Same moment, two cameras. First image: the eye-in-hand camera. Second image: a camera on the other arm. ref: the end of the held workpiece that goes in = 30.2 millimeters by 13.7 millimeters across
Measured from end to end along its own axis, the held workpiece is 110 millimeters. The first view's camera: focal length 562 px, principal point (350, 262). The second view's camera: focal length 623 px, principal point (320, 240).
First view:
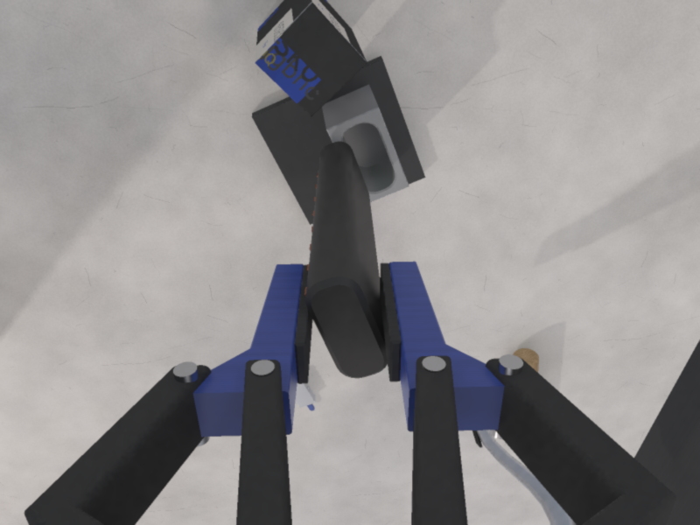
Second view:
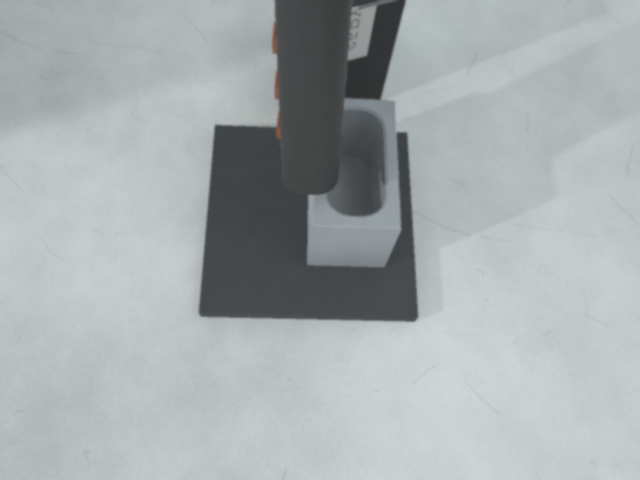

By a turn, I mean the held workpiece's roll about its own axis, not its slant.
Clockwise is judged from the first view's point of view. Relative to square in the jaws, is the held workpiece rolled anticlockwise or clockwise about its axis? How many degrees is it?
20° anticlockwise
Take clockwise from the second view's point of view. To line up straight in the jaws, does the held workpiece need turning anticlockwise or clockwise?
Clockwise
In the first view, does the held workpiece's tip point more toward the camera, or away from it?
Away
